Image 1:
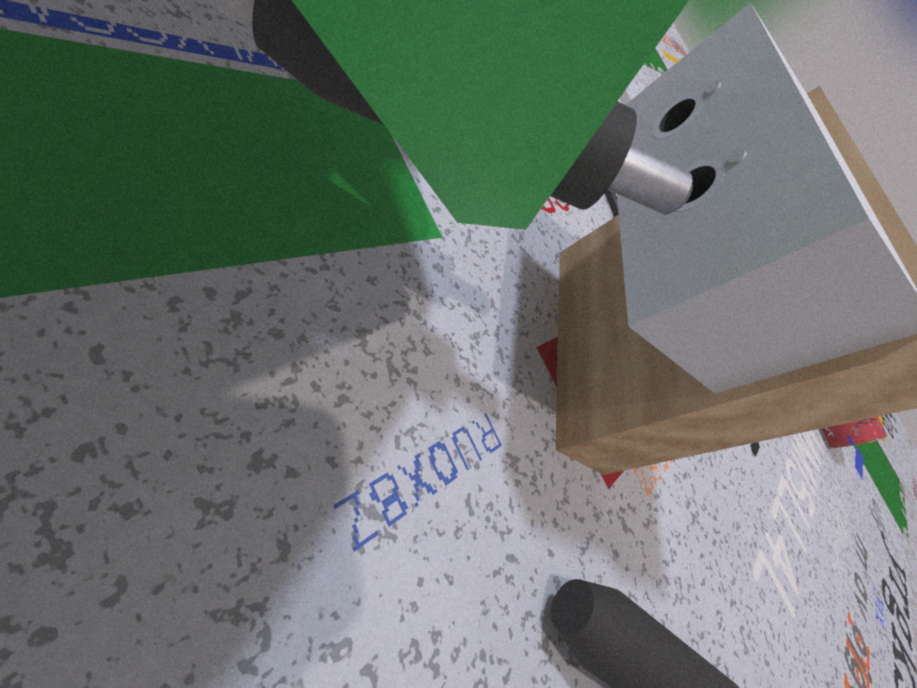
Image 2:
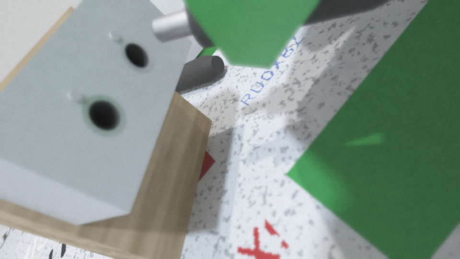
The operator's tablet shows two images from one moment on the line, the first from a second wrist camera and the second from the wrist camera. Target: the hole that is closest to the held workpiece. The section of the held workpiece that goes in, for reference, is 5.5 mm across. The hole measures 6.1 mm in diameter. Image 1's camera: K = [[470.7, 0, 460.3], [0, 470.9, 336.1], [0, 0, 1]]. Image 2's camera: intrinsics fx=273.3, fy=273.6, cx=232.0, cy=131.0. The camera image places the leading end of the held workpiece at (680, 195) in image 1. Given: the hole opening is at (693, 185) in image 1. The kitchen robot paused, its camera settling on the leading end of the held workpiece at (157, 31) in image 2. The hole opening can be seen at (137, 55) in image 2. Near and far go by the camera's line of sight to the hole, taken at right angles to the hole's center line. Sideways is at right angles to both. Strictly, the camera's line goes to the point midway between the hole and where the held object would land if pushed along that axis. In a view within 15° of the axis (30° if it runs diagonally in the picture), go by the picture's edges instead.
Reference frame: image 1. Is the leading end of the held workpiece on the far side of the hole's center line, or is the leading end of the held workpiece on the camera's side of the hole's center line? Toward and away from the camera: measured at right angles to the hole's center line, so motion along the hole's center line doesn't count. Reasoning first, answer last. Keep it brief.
Image 1: tip at (680, 195), hole at (693, 185)
Image 2: tip at (157, 31), hole at (137, 55)
Let g be the gap along the axis, d the offset away from image 1's camera, and s the offset to the right in image 1
s ≈ -1.9 mm
In image 1 it looks 0.0 mm out along the axis: 0.8 g + 0.59 d + 0.01 s = 0.0
In image 2 it looks 7.1 mm out along the axis: 0.72 g - 0.6 d - 0.35 s = 7.1
Solving: g = 4.2 mm, d = -5.7 mm
Final answer: Camera's side
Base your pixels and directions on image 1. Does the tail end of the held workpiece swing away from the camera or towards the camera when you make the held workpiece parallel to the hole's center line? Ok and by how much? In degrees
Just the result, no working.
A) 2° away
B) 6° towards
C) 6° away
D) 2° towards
B
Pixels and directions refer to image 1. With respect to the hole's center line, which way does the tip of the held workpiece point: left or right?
Right
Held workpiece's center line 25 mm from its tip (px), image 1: (496, 111)
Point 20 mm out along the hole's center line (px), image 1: (600, 80)
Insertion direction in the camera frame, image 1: [0.76, 0.46, 0.46]
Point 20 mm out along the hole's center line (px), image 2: (199, 5)
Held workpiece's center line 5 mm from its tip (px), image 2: (176, 25)
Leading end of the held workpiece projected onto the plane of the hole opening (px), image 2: (146, 40)
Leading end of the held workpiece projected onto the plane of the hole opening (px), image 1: (698, 215)
